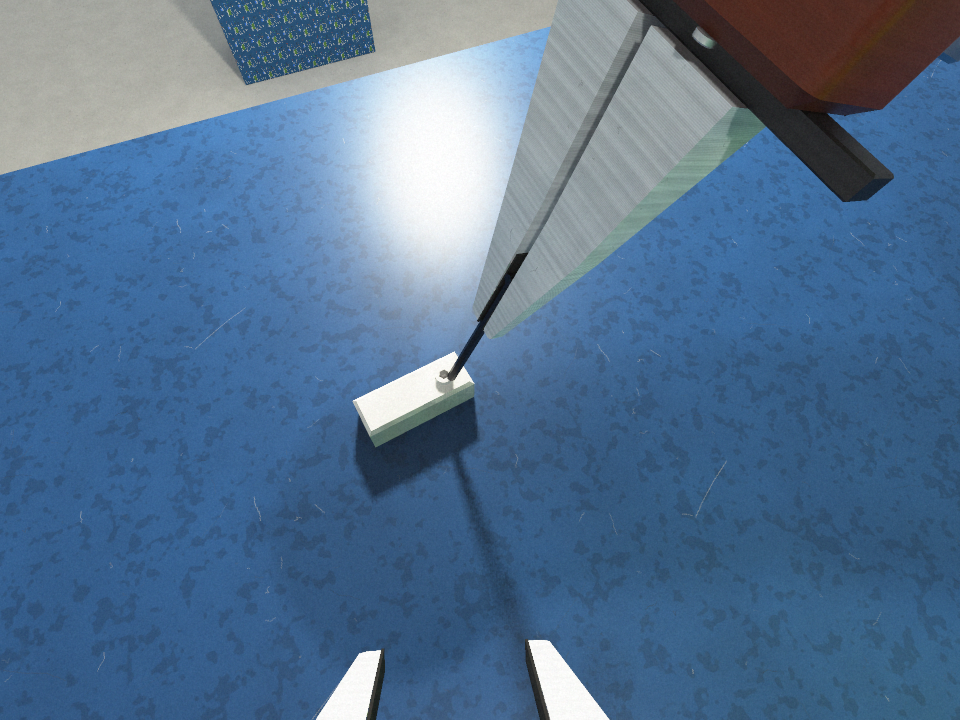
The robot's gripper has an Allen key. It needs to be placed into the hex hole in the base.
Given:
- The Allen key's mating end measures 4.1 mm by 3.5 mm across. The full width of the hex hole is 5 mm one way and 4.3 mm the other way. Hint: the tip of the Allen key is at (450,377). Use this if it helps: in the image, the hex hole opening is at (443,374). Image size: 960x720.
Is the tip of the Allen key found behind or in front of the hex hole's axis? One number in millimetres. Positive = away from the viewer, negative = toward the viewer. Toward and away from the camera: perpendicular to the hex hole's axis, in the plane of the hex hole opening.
-2.6
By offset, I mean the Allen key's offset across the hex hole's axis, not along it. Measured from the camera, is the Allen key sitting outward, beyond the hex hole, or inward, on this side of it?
Inward
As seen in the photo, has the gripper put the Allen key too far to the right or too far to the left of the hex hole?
It has put it too far to the right.
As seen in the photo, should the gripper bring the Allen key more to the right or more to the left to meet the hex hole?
It should bring it more to the left.
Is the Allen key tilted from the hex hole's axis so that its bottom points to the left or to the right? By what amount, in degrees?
Left, 21°
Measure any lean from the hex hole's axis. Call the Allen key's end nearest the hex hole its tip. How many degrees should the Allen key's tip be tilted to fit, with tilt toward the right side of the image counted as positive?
21°
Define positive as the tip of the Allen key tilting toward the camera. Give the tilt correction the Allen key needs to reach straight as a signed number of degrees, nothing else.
-5
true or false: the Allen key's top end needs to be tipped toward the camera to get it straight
true
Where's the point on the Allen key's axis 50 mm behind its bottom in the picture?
(491,311)
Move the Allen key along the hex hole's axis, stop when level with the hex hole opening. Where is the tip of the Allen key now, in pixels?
(450,378)
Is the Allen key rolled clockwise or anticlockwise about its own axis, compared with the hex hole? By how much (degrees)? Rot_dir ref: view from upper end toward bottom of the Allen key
Hard to tell from this view: somewhere between 28° clockwise and 2° anticlockwise. A closer look or another angle would help.
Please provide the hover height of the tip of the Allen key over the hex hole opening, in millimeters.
0.8 mm
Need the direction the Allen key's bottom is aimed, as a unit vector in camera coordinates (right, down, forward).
[-0.36, 0.54, 0.76]
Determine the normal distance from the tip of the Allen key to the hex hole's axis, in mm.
4.0 mm
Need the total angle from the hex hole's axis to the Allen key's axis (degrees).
21°
